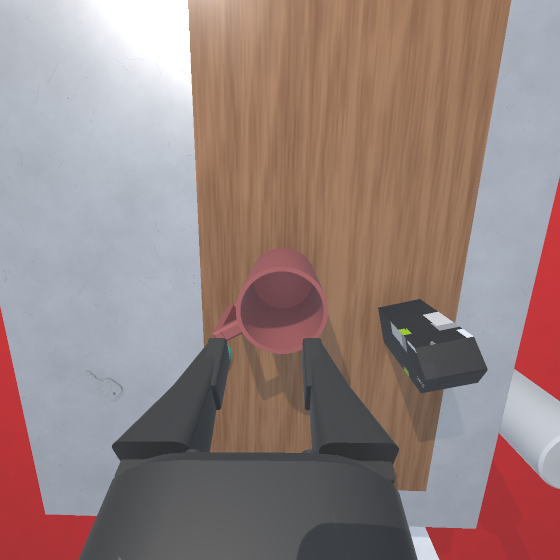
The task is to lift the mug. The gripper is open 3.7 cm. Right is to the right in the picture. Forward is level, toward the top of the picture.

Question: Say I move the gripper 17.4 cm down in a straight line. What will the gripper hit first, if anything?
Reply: The mug
